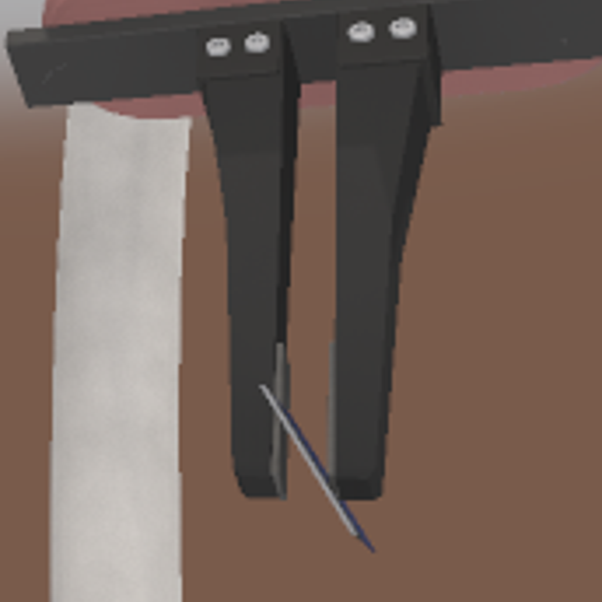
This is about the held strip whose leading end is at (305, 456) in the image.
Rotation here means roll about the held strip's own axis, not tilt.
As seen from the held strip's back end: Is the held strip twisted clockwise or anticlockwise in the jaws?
clockwise
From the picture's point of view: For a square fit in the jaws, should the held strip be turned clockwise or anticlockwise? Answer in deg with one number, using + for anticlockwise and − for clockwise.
-27.6
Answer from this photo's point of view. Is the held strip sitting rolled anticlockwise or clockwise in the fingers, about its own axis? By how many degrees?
27.6° anticlockwise
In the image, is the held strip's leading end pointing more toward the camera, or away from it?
toward
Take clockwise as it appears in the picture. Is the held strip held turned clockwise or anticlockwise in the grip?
anticlockwise
